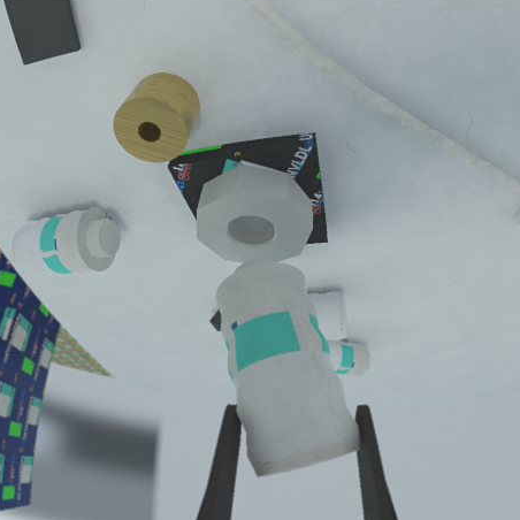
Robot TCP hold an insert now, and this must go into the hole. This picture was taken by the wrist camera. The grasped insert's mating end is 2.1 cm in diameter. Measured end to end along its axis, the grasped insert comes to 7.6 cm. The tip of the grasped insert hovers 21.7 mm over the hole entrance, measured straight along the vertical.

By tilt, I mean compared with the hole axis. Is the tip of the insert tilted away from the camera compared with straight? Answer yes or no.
yes
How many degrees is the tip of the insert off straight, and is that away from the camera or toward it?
7°, away from the camera
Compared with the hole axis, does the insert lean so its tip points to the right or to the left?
Left
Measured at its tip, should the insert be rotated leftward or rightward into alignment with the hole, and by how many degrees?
Rightward, 15°
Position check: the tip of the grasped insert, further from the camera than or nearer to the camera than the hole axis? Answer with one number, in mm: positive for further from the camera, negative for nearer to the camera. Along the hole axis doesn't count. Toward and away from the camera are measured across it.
-0.9
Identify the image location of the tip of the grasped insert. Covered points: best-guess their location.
[256, 274]
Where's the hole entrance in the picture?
[251, 232]
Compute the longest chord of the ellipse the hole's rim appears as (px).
47 px
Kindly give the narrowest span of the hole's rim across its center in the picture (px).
29 px
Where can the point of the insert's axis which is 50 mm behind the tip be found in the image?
[287, 390]
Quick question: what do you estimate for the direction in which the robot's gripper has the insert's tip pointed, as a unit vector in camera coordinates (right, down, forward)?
[-0.27, -0.75, 0.61]
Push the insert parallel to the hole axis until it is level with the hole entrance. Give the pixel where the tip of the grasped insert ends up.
[260, 232]
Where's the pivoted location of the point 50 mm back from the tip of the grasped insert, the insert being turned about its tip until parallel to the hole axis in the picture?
[248, 397]
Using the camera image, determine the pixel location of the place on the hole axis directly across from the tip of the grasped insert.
[247, 274]
